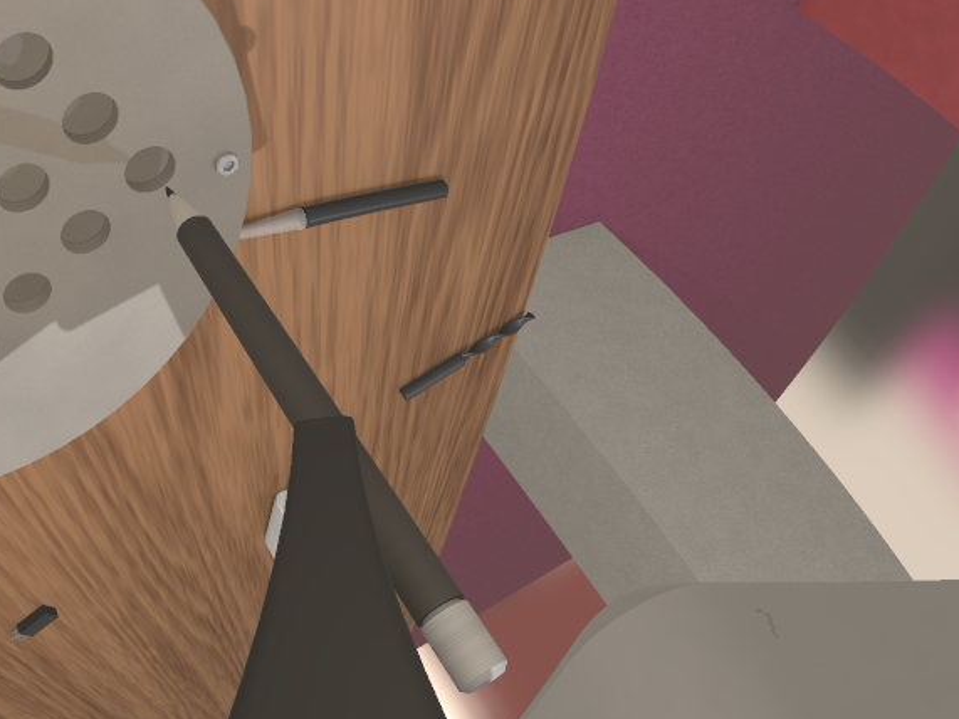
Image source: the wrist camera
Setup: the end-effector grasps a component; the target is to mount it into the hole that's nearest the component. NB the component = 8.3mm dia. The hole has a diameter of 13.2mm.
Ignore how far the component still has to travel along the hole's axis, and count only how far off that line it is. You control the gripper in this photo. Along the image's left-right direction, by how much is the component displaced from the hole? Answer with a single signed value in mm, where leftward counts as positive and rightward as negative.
-1 mm

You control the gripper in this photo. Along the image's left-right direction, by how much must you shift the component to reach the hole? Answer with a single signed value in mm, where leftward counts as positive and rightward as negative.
+1 mm
